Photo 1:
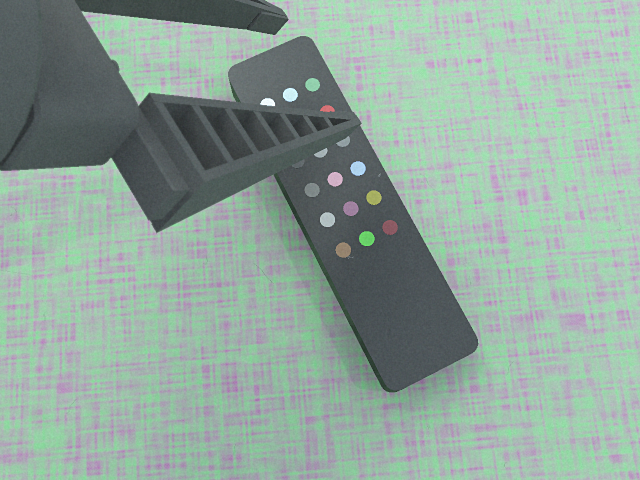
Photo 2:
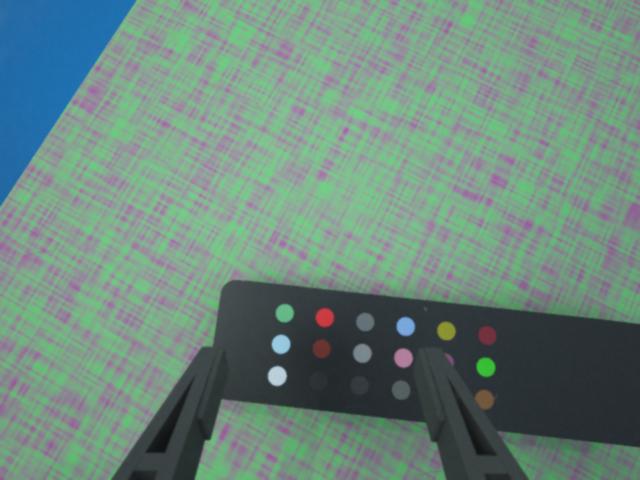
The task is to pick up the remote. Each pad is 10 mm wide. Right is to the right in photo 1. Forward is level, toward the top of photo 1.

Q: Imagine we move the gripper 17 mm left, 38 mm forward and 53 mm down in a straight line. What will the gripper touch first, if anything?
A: The remote
